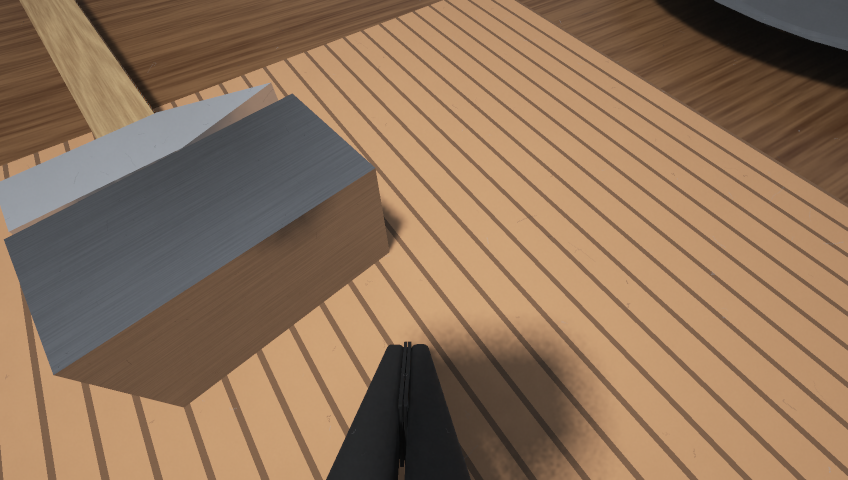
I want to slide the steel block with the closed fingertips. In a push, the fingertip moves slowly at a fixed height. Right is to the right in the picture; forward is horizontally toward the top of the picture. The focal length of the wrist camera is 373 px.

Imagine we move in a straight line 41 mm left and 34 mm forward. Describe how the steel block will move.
It slides, and turns counterclockwise by about 15° (seen from above).

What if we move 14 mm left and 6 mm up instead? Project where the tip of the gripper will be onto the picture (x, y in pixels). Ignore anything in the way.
[359, 361]
